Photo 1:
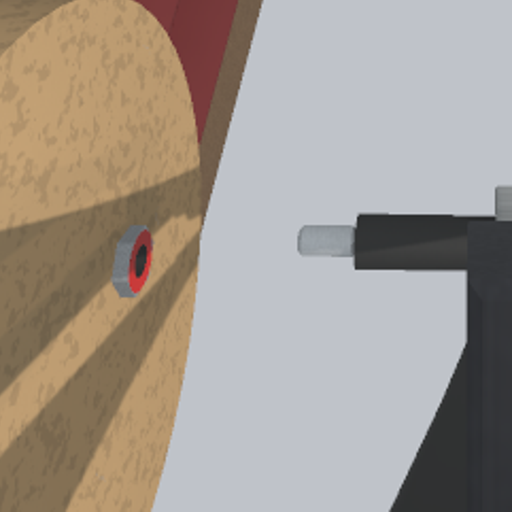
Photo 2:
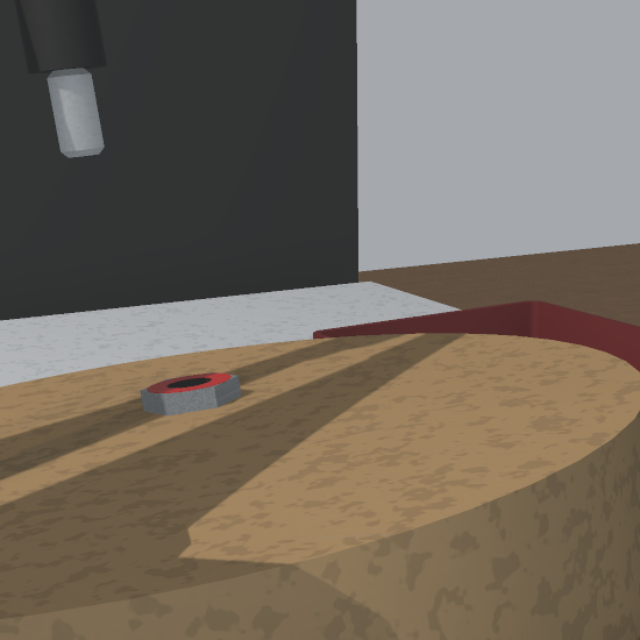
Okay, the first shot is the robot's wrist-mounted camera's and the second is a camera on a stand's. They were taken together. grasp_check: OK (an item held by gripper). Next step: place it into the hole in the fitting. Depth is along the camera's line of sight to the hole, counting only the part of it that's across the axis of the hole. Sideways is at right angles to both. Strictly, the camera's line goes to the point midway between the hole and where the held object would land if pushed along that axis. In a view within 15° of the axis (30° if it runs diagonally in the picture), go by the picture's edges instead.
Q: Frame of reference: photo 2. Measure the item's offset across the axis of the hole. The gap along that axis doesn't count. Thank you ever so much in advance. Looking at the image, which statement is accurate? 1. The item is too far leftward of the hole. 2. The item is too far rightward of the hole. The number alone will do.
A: 1
